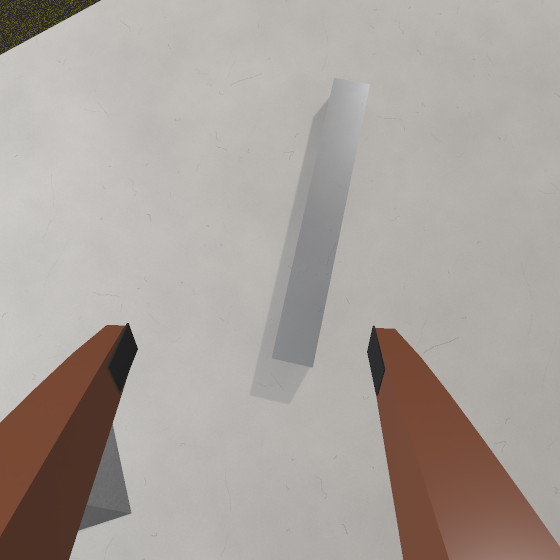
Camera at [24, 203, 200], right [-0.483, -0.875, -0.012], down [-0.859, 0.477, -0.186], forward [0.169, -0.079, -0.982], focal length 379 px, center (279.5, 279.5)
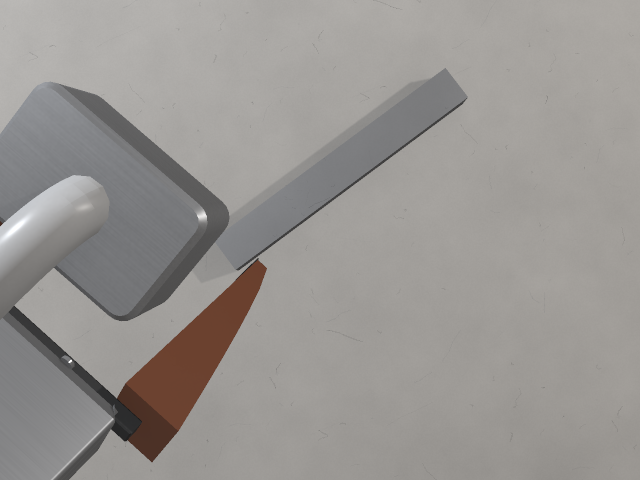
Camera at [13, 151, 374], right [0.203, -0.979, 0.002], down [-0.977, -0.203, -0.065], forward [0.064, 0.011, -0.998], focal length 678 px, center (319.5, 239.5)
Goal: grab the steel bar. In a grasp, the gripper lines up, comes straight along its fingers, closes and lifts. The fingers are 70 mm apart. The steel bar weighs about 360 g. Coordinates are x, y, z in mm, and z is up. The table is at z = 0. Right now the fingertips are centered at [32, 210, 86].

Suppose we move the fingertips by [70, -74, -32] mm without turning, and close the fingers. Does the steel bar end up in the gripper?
No.

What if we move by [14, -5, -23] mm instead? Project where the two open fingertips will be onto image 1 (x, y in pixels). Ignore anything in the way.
[155, 298] and [348, 300]

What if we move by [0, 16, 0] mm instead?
[84, 362] and [322, 365]

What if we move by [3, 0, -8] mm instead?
[138, 328] and [358, 330]

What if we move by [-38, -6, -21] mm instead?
[221, 429] and [431, 432]

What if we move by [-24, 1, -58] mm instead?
[205, 390] and [366, 392]

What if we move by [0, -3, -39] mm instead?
[179, 336] and [354, 338]
